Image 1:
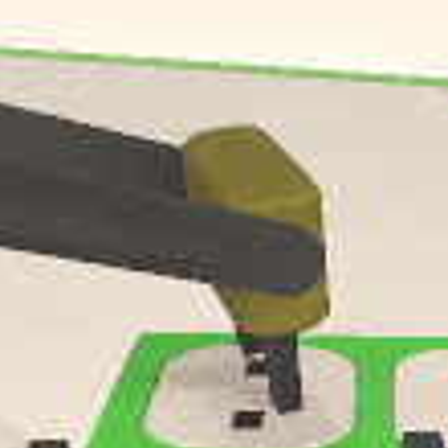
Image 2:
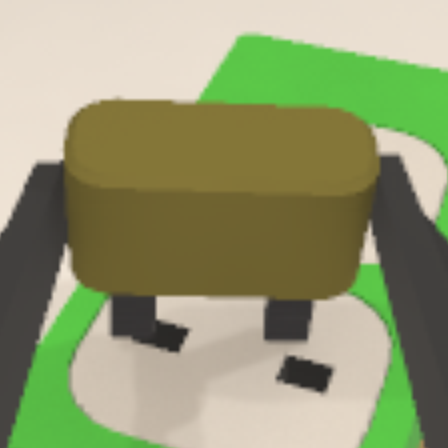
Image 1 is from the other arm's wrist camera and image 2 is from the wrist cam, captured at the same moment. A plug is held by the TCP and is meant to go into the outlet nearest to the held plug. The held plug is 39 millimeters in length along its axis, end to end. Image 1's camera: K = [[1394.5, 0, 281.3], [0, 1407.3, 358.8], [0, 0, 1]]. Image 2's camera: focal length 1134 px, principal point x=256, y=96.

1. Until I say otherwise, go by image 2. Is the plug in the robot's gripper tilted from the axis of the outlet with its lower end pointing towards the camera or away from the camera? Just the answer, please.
Away
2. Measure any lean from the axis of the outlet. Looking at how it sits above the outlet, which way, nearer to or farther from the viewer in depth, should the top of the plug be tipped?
Away from the viewer
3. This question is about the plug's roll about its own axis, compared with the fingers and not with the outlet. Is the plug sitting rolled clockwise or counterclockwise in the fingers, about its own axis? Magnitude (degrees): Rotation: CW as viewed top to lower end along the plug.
0°
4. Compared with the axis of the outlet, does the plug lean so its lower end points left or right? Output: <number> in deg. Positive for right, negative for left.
-4
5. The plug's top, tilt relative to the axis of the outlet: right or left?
Right
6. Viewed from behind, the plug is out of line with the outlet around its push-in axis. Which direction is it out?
Counterclockwise
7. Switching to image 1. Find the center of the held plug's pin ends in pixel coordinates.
x=268, y=376
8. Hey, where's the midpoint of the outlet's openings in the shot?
x=254, y=392
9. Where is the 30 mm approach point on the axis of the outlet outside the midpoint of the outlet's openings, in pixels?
x=250, y=221
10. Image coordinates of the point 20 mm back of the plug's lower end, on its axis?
x=257, y=269
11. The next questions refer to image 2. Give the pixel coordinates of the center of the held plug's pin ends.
x=209, y=330
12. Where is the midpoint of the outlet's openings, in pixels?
x=232, y=354
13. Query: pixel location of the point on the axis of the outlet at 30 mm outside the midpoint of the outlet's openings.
x=228, y=197
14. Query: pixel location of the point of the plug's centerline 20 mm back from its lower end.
x=216, y=240
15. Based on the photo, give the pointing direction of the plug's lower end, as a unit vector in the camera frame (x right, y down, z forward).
[-0.07, 0.74, 0.67]
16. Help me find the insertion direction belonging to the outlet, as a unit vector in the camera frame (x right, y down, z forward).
[0.00, 0.80, 0.60]
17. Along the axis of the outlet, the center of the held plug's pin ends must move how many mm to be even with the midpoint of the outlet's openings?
1.3 mm
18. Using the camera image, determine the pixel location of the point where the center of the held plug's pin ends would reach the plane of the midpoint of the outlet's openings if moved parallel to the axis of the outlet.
x=209, y=336
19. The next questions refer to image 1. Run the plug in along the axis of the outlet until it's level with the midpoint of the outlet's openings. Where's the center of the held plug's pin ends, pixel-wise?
x=268, y=383
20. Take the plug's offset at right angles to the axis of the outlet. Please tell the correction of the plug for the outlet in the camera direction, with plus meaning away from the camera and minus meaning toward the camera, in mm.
-4.0 mm
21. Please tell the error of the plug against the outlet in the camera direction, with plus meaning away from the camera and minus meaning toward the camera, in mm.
+4.0 mm
